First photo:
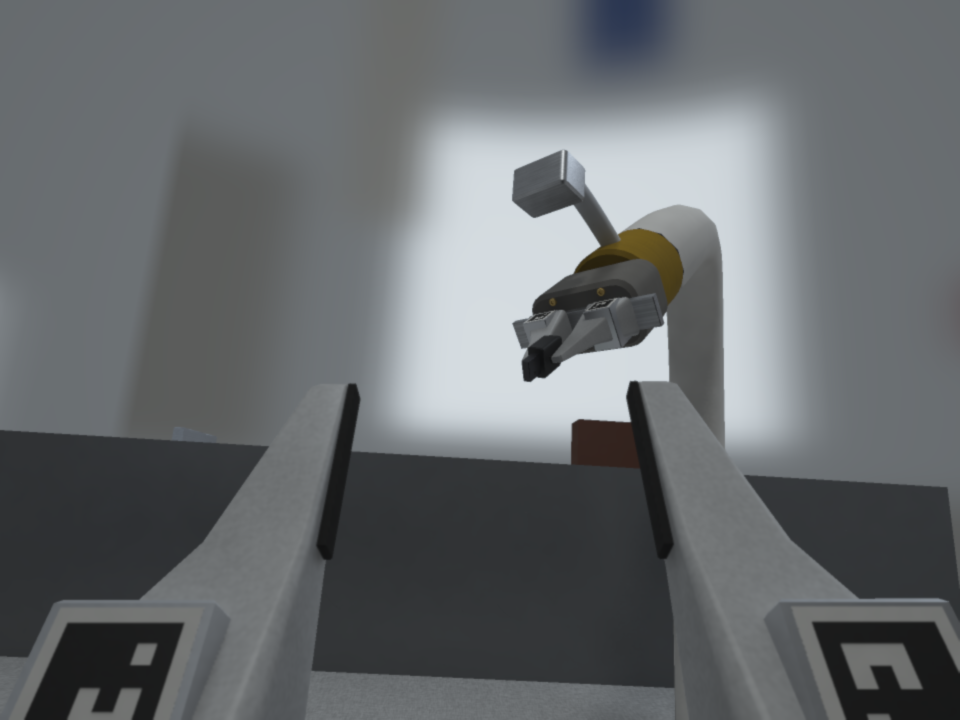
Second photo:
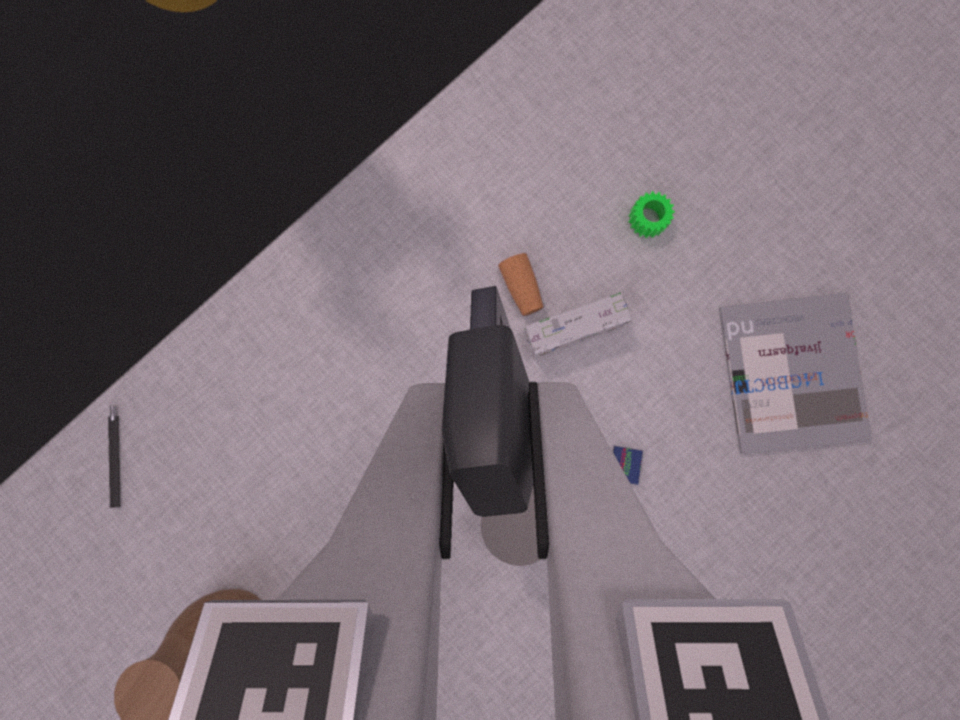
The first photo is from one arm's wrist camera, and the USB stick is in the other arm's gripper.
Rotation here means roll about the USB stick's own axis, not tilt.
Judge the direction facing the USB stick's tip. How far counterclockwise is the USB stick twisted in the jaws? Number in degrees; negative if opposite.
-14

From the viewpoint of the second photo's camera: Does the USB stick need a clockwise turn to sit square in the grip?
yes

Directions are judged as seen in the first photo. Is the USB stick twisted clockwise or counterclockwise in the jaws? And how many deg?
clockwise, 14°

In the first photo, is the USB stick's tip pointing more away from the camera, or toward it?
toward

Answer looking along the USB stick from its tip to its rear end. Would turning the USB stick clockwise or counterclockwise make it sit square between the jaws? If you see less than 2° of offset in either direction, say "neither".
counterclockwise
